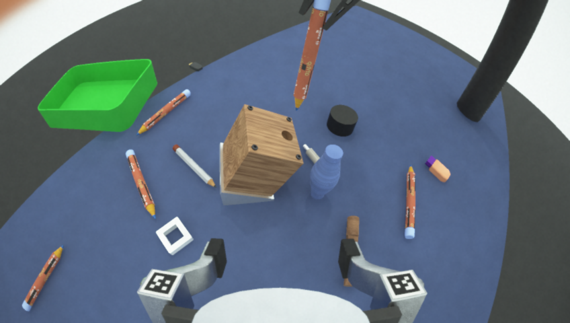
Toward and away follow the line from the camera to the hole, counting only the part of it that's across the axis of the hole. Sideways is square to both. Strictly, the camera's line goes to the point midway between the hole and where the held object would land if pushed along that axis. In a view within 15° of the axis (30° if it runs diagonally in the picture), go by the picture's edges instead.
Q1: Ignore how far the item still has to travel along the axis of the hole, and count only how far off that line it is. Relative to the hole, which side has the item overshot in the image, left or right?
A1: Left
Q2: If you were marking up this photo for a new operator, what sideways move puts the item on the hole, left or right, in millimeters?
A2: Right, 8 mm
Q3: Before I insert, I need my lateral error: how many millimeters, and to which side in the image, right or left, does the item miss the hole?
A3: 8 mm, left
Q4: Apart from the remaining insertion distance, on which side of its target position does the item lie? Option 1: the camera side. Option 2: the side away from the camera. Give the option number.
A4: 2
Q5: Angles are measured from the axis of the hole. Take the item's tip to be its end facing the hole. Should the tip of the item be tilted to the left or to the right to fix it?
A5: The tip should be tilted to the left.
